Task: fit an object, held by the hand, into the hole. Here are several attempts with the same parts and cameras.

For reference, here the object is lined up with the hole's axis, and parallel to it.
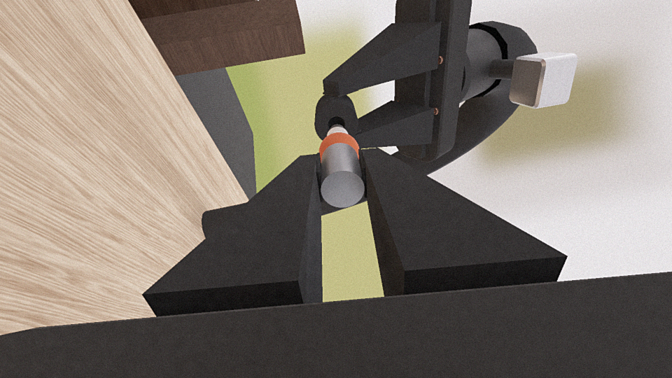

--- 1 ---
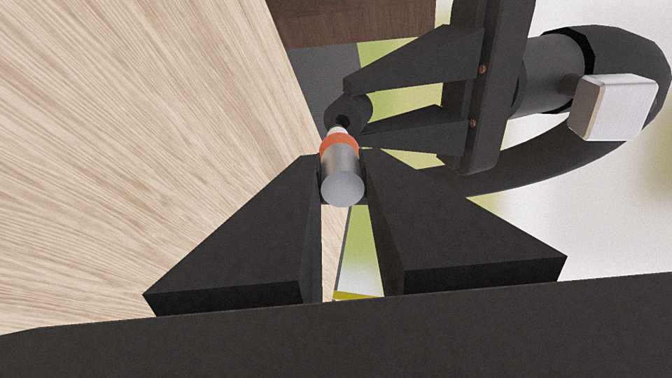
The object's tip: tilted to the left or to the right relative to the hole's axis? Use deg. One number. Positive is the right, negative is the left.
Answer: -23
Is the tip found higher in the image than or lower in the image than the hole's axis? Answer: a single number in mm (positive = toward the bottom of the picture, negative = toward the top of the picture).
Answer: -4.1
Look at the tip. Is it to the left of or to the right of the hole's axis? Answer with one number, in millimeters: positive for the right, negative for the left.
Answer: 5.0
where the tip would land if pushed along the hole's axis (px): (350, 116)
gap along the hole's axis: 21.3 mm

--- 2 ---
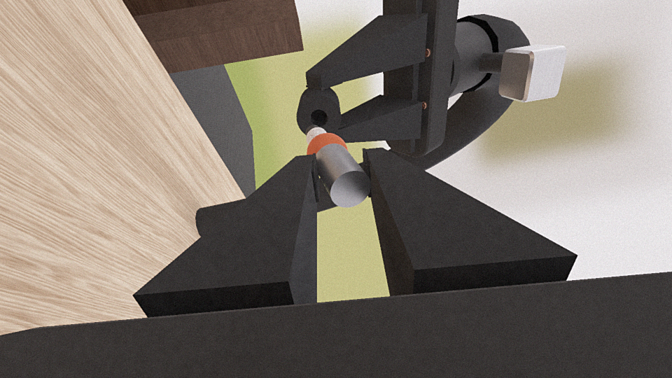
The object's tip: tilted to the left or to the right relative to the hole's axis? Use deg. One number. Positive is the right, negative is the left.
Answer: -16
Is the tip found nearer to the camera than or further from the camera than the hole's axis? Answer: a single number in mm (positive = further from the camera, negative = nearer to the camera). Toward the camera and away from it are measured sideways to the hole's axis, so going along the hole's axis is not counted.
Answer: 4.0
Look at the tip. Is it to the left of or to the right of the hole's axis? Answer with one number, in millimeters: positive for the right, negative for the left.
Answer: -2.5
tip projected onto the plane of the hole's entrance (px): (313, 125)
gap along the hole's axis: 9.9 mm

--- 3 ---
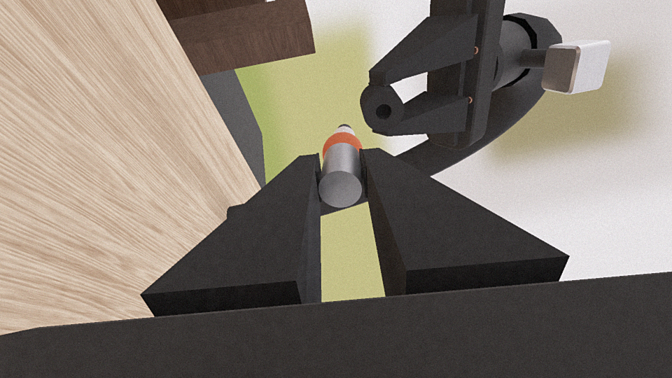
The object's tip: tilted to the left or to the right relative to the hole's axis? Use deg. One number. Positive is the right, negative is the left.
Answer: 4
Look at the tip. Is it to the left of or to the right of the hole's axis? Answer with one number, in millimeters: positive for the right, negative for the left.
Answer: -22.9
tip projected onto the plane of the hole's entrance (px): (342, 115)
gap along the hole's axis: 24.5 mm

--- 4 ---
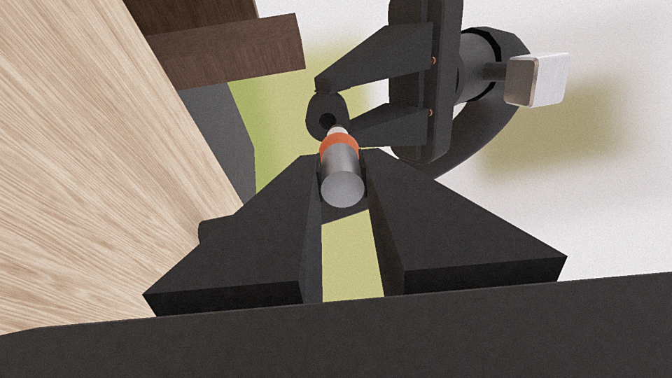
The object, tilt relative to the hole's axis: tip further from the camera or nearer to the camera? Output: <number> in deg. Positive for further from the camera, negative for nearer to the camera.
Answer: -3
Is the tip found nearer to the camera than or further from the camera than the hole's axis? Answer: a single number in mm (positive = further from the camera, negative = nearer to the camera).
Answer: 2.9
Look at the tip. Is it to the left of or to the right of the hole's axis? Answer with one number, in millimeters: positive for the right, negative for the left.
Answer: 4.6
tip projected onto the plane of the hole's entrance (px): (336, 126)
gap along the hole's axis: 8.4 mm

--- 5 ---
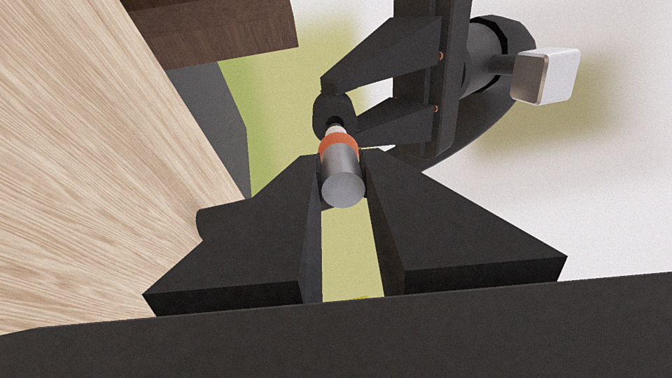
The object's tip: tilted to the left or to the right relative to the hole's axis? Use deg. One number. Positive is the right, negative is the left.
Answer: 0
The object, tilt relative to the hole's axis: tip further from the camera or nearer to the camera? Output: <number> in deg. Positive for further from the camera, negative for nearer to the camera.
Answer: 0
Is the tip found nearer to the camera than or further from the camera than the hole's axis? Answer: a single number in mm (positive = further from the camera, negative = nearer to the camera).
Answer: 1.5
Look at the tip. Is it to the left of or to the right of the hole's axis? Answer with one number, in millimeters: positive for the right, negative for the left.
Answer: -0.2
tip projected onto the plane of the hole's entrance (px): (334, 127)
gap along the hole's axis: 4.2 mm

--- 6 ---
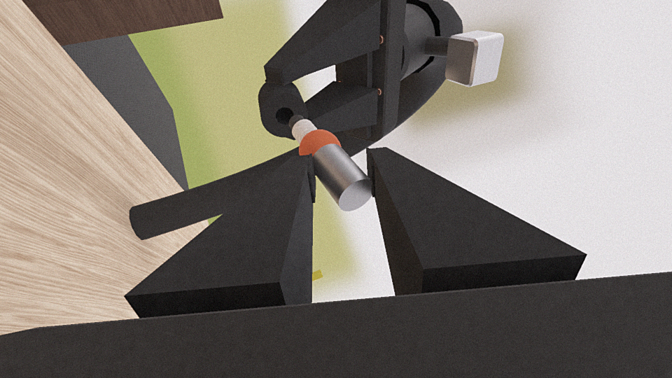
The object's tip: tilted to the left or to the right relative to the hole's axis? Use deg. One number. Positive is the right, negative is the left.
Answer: -13
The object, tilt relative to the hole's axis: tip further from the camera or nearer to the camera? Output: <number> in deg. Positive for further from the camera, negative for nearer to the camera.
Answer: -10
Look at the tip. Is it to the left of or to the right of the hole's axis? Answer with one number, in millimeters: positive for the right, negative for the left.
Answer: 4.5
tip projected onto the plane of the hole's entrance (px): (293, 114)
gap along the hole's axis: 8.7 mm

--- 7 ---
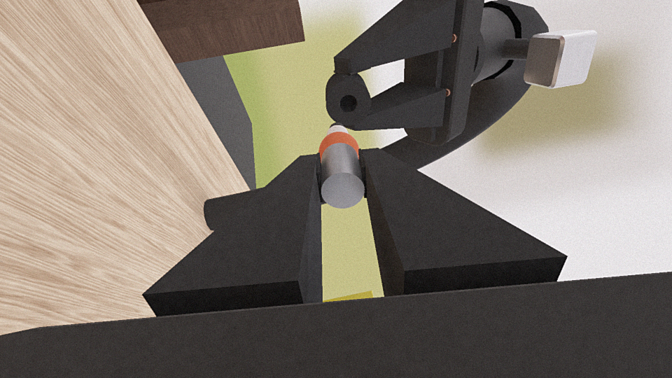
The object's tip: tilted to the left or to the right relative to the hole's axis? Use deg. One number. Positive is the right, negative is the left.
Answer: 0
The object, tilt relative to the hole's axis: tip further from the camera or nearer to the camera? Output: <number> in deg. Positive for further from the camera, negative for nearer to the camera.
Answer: 0
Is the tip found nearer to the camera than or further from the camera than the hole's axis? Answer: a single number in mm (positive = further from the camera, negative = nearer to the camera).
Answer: 8.6
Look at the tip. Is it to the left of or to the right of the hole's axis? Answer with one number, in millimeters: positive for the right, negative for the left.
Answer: -7.9
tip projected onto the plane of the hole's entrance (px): (336, 122)
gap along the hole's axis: 10.1 mm
